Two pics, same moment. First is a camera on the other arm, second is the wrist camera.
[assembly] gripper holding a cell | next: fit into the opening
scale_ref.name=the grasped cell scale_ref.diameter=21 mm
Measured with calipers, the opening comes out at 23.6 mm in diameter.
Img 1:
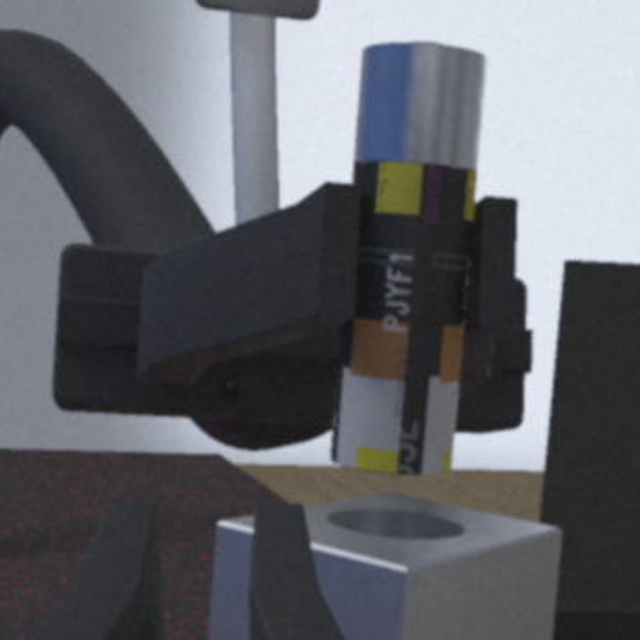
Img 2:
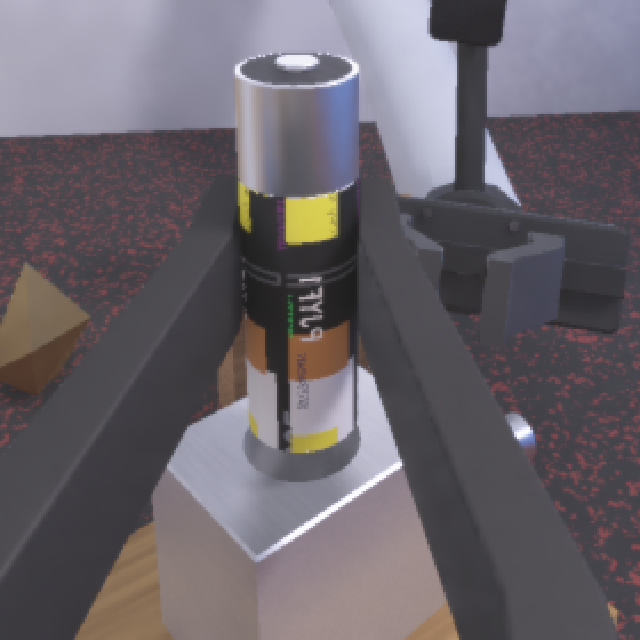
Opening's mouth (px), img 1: (395, 523)
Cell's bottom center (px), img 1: (390, 465)
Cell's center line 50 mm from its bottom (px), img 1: (414, 172)
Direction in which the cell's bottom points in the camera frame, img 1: [-0.08, 0.99, 0.09]
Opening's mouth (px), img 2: (302, 439)
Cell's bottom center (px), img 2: (303, 415)
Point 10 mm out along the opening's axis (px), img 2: (301, 397)
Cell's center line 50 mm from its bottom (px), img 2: (299, 176)
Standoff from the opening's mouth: 9.2 mm
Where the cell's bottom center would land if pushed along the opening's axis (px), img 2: (304, 454)
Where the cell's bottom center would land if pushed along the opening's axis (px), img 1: (385, 517)
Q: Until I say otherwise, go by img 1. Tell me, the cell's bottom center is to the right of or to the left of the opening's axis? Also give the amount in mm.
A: Left, 1.8 mm
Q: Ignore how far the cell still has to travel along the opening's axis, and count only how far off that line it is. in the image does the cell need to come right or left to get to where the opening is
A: right
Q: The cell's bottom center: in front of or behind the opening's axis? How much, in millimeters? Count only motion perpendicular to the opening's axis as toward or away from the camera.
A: Behind, 4.1 mm
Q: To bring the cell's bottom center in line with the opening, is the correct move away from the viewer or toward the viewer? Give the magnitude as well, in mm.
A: Toward, 4.1 mm
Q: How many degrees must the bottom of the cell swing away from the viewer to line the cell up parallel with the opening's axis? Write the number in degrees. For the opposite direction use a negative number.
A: 0
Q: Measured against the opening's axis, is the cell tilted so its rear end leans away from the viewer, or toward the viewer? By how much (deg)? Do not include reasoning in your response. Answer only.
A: 0°
